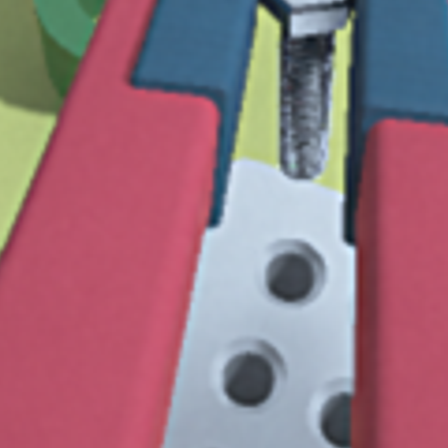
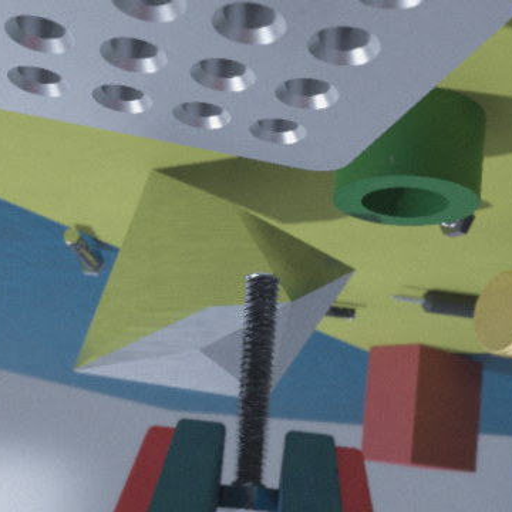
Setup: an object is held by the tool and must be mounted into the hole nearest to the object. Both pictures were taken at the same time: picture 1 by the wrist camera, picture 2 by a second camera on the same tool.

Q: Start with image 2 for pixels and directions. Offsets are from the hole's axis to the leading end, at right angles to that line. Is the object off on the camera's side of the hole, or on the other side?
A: the other side
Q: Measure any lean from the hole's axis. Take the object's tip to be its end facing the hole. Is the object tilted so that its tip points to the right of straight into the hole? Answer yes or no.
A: no
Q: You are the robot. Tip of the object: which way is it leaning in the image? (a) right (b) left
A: b
